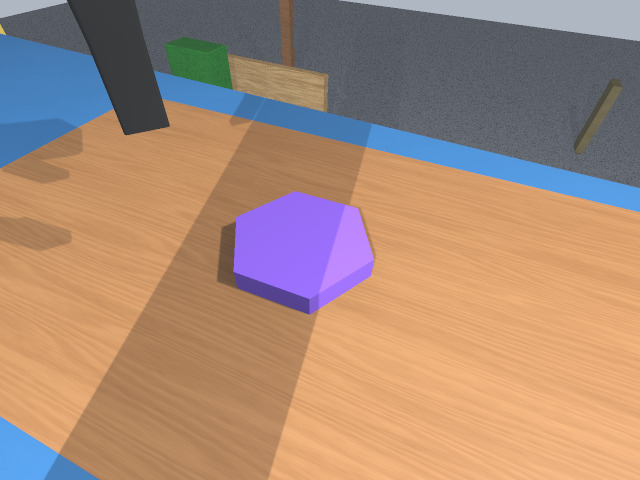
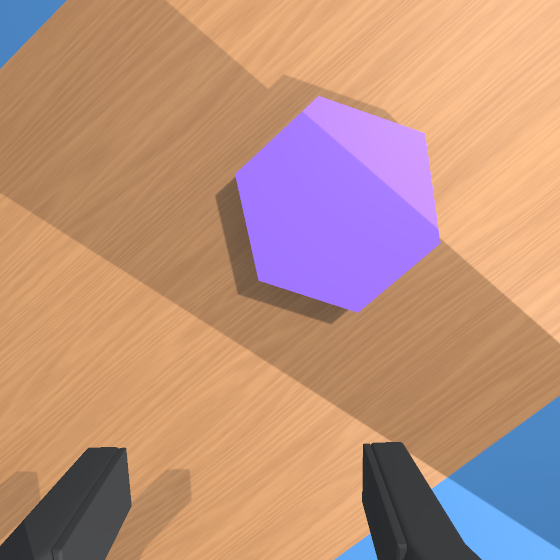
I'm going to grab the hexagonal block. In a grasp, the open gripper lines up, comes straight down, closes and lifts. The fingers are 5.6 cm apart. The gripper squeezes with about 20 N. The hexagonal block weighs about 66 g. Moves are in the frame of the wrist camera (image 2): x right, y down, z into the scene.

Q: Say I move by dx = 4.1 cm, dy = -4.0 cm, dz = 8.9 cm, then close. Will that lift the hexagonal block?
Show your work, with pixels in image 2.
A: Open fingertips: (289, 296) and (414, 293)
Their height above the table: 0.3 cm
Way in: a finger hits the hexagonal block at (289, 290).
Answer: No

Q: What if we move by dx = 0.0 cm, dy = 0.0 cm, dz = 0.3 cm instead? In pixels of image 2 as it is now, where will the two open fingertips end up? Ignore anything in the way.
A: (134, 470) and (359, 466)
